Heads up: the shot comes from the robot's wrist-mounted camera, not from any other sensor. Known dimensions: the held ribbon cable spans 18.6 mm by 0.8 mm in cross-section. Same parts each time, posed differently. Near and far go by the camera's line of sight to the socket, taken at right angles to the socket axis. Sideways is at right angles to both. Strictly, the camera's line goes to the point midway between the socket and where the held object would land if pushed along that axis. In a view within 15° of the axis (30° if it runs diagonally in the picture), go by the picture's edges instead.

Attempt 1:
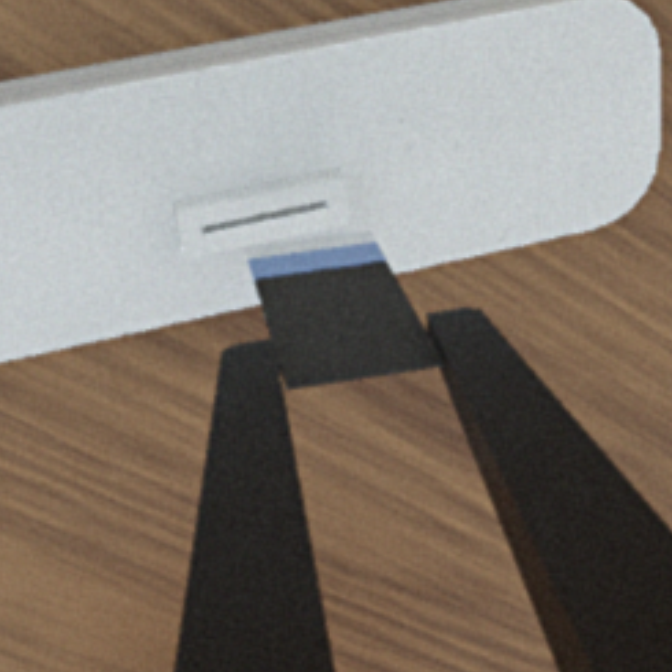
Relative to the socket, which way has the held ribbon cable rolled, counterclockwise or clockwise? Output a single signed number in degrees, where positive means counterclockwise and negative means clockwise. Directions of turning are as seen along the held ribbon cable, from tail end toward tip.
-3

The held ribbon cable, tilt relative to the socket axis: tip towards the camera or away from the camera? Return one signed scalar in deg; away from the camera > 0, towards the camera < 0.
7

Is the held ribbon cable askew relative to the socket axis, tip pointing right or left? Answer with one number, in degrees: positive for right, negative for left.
1

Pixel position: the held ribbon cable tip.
(307, 241)

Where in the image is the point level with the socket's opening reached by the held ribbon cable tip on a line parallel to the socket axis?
(293, 212)

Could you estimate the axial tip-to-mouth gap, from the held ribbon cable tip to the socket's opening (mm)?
9 mm

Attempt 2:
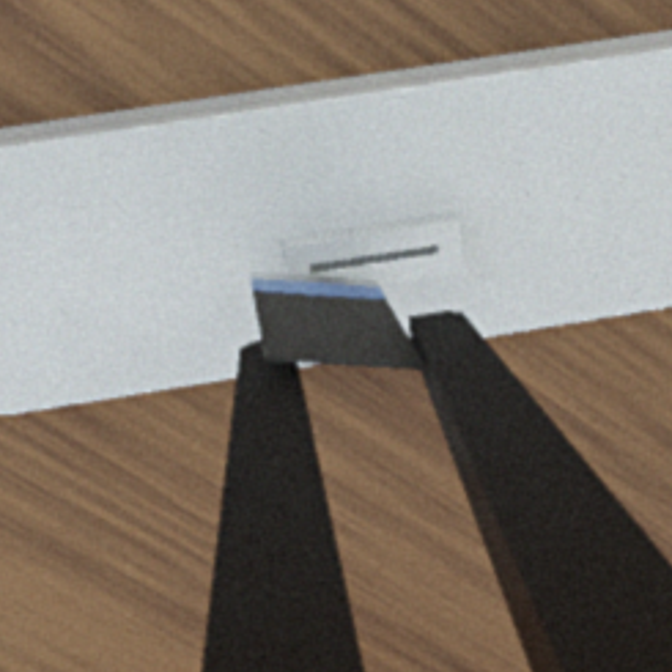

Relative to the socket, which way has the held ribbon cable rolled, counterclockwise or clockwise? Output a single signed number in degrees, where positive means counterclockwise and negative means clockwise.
-13

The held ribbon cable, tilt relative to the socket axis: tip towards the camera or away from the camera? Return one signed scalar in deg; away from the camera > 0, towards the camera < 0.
10

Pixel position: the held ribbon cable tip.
(312, 278)

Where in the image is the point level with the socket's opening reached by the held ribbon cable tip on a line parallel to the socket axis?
(312, 276)

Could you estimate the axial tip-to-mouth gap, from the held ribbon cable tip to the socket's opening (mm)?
1 mm

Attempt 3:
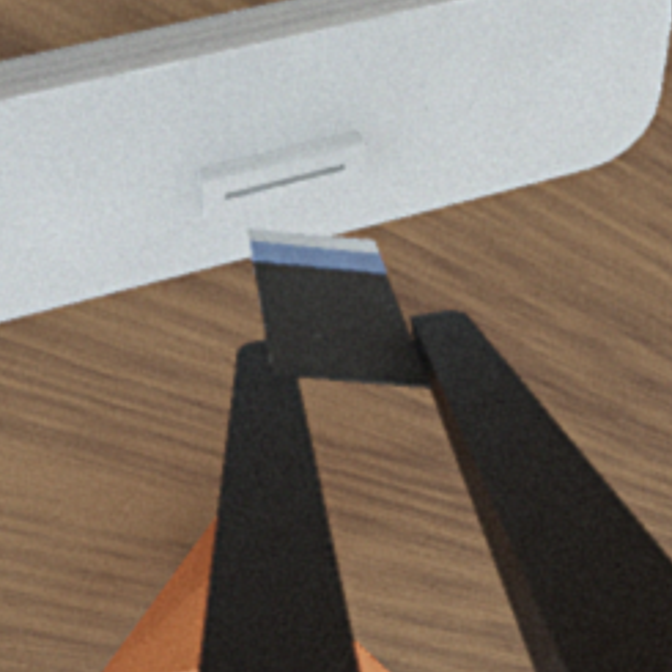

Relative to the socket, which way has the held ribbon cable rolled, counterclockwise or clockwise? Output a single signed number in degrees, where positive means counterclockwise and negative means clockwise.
-16

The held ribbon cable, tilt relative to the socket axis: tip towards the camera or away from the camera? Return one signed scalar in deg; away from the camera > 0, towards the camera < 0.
21

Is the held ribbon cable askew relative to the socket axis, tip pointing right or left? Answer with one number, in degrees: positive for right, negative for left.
4

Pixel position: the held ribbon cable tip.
(311, 237)

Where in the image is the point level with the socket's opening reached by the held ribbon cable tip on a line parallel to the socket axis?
(286, 183)

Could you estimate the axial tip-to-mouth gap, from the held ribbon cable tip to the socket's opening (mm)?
12 mm
